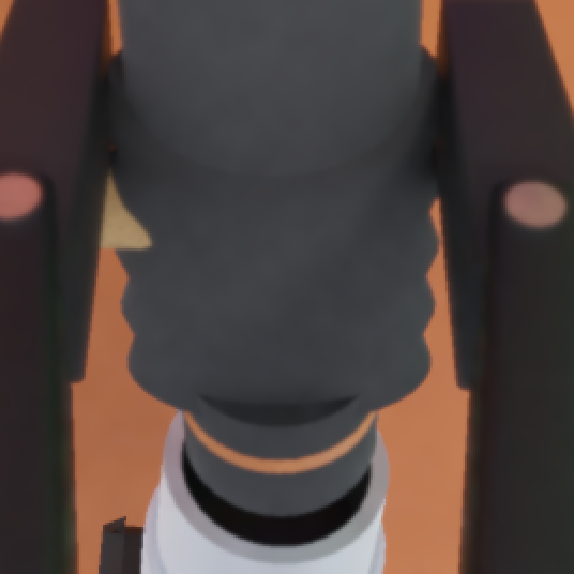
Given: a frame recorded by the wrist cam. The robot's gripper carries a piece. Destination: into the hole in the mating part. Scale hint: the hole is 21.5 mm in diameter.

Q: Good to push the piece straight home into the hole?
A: No. Tilt the piece's back end 6° to the right, pivoting on its tip. Then slide it straight in.
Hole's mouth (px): (276, 461)
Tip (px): (280, 434)
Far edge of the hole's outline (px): (288, 383)
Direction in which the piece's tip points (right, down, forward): [0.03, 0.77, 0.64]
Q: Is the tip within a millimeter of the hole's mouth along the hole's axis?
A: No
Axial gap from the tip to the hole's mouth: 0.5 cm
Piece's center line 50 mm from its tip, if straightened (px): (329, 114)
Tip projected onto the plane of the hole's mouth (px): (276, 461)
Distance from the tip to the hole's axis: 0.0 cm
